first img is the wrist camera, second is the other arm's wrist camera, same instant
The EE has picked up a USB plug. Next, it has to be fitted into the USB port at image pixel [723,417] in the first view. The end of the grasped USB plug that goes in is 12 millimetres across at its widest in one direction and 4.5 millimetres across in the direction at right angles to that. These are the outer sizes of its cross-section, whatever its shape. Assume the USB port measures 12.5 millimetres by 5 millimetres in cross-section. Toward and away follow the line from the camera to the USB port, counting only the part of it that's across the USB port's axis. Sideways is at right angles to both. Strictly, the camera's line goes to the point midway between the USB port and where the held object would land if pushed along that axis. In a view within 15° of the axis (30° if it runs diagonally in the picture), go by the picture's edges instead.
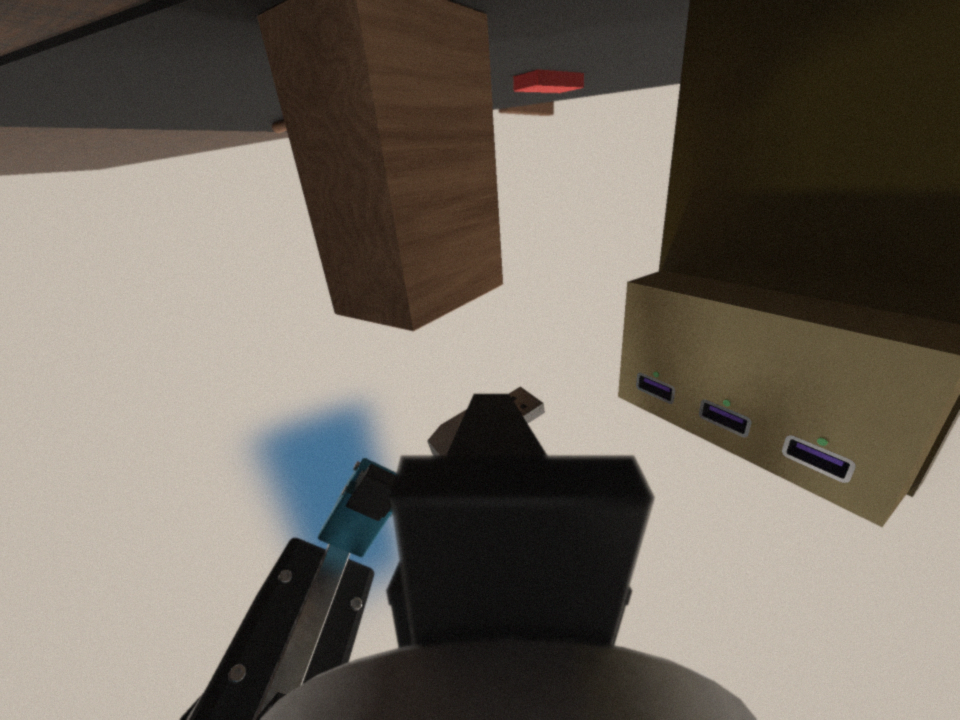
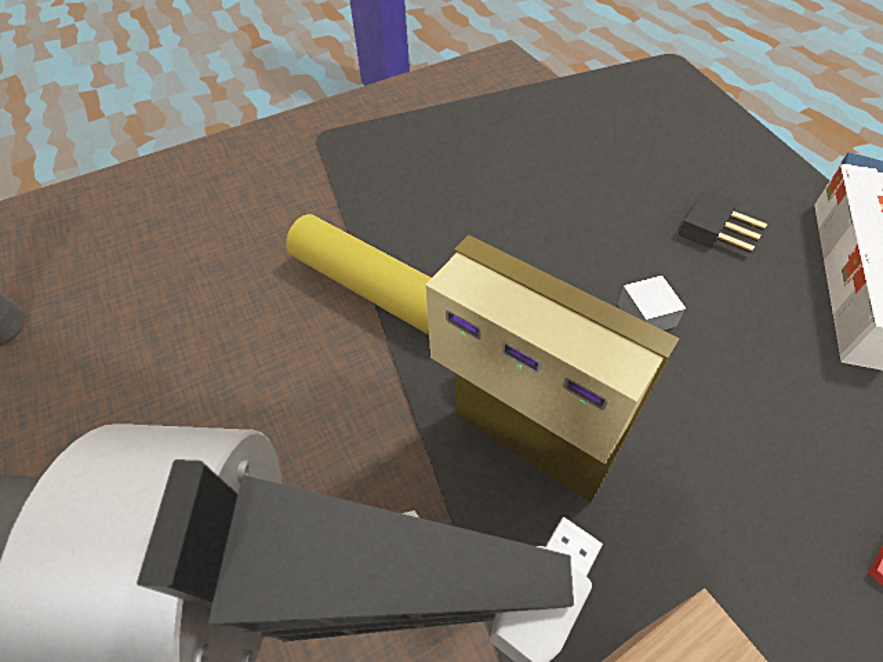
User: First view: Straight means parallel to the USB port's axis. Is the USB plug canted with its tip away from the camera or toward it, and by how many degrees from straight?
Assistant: Tip toward the camera, 8°
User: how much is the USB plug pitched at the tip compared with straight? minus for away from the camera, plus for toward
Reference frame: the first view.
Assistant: +8°
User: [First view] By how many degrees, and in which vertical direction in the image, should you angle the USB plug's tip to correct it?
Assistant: 6° down
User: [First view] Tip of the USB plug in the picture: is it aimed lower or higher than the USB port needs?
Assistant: higher
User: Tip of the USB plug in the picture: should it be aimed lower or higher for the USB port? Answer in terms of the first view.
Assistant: lower
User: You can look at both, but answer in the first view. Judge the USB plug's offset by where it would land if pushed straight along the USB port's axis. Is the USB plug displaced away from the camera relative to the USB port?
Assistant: Yes
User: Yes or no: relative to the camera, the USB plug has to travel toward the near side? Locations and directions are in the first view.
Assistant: Yes
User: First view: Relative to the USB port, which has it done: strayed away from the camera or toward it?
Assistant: away
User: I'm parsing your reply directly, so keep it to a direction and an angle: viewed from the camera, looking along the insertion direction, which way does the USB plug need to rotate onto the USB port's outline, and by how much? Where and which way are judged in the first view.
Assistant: counterclockwise 4°
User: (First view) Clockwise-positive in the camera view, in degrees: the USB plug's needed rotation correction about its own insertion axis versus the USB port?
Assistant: -4°
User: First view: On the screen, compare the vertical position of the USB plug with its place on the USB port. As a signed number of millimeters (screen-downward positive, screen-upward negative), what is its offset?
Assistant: -32.7 mm
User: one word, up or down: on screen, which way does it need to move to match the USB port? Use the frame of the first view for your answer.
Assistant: down
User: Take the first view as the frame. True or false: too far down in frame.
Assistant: False
